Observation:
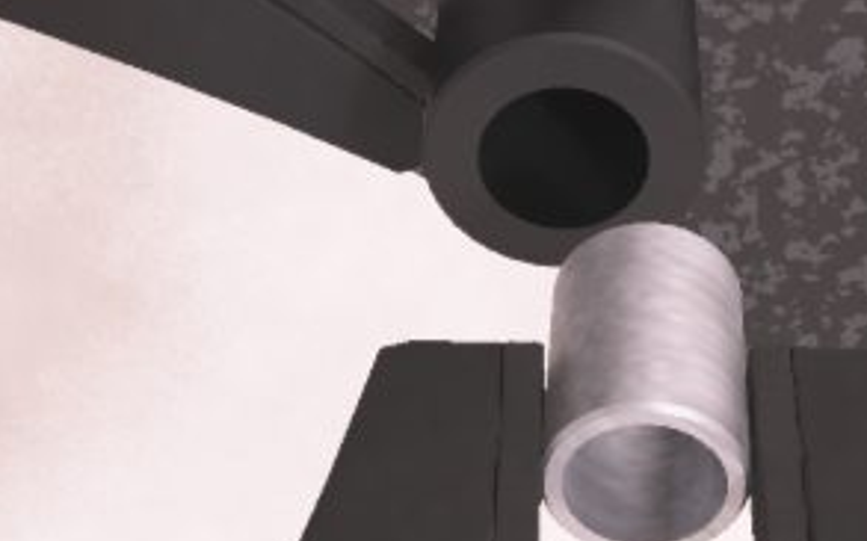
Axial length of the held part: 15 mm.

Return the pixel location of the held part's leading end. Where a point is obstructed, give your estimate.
(646, 300)
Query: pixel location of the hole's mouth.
(563, 160)
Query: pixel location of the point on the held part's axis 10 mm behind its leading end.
(645, 418)
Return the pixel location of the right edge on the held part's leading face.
(740, 302)
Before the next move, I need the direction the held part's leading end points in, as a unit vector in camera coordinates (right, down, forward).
[0.04, -0.65, 0.76]
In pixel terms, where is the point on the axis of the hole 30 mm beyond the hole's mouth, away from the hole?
(555, 509)
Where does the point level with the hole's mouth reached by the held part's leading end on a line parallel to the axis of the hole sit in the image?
(641, 145)
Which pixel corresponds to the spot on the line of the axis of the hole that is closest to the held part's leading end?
(559, 316)
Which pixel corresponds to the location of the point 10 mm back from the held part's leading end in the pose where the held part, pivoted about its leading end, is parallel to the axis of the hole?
(650, 424)
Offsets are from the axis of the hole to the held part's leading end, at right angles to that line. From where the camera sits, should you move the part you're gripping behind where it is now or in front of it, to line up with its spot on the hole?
Behind
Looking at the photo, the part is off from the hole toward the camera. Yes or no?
Yes
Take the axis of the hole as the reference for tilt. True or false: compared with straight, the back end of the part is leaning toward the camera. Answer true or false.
true
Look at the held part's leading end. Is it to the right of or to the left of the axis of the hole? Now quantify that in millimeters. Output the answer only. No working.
4.9 mm right
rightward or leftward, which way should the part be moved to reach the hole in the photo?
leftward
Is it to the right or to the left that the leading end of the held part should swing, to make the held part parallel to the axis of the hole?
left
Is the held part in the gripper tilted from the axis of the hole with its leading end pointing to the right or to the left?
right
